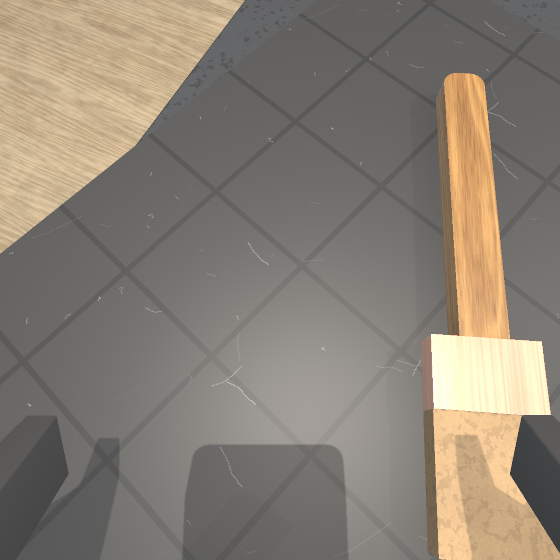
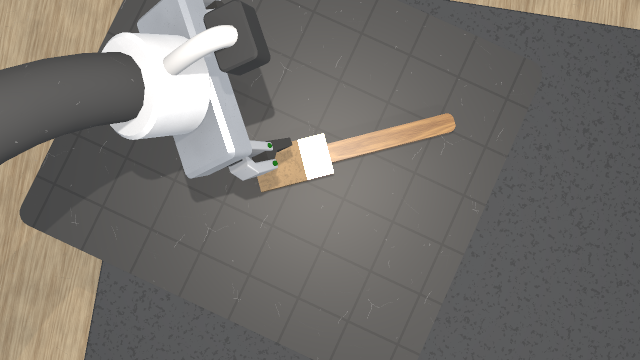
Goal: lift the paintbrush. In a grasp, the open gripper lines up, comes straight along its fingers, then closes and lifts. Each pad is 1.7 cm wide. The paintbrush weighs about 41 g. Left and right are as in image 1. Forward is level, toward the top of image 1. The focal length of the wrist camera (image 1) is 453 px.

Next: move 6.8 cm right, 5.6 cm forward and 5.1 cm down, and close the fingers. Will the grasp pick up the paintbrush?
Yes

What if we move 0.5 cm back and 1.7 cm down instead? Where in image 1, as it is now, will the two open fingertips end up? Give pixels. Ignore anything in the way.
(89, 464) and (487, 464)

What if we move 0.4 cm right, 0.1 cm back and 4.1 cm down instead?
(134, 451) and (468, 451)

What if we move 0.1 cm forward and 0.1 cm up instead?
(61, 442) and (517, 442)

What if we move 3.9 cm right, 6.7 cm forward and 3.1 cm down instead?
(244, 243) and (550, 241)
